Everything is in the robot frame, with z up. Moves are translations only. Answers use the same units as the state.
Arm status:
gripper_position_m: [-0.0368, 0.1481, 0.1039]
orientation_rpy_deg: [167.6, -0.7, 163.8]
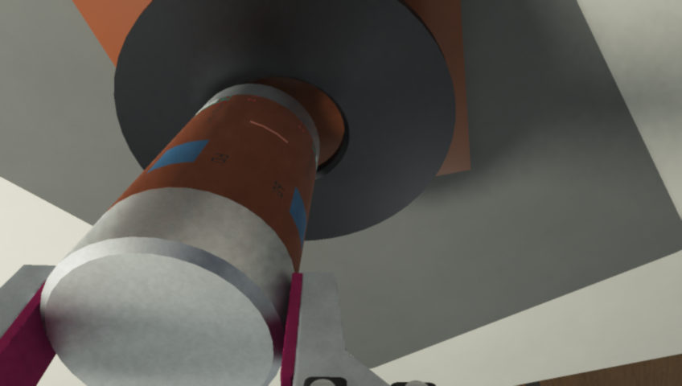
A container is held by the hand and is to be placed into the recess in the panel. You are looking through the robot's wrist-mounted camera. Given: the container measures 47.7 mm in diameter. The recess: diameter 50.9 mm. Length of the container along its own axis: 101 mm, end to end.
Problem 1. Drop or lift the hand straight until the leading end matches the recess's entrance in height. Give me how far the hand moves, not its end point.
[0.0000, 0.0000, -0.0088]
